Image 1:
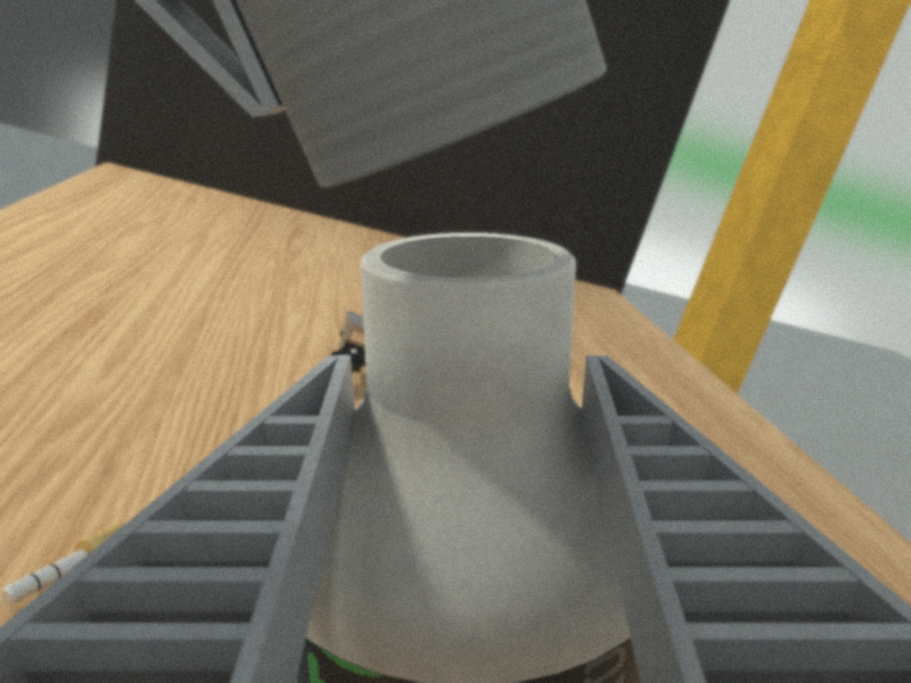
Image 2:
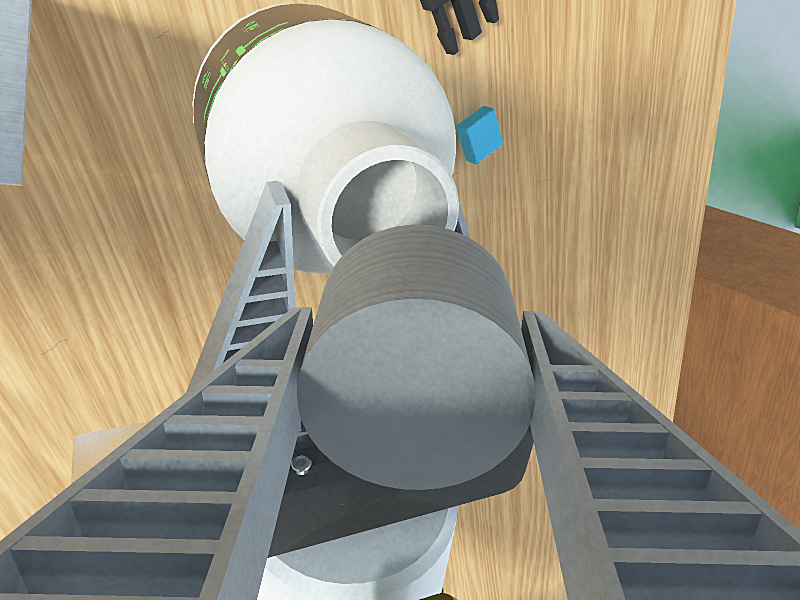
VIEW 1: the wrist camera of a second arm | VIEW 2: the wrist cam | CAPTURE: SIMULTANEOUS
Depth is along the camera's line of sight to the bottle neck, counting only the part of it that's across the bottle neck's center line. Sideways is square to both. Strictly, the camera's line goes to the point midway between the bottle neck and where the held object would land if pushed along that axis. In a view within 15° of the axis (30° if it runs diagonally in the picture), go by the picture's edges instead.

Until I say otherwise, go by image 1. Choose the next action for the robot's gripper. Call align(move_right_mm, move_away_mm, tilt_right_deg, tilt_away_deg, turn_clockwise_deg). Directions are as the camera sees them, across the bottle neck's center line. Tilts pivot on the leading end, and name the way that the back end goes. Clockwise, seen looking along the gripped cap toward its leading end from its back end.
align(0.8, 10.2, 21, -1, 0)
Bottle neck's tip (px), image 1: [468, 254]
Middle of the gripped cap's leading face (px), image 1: [460, 129]
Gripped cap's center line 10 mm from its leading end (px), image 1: [424, 33]
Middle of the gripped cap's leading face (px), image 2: [417, 312]
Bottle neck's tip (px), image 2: [391, 219]
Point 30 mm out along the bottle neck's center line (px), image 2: [460, 299]
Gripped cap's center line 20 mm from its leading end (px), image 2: [416, 384]
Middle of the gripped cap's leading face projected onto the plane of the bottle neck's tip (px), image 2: [387, 270]
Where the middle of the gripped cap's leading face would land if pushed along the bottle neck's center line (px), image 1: [461, 275]
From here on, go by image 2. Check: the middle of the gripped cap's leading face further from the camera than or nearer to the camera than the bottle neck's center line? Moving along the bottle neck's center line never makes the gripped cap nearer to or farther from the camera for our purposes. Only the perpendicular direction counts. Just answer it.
Further
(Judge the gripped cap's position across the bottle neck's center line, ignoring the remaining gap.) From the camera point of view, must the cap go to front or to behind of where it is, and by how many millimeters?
To front, 8 mm
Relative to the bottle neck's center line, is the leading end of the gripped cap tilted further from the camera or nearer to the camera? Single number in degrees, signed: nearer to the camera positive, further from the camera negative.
-13
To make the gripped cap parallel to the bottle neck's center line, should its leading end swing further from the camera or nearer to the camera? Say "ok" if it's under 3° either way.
Nearer
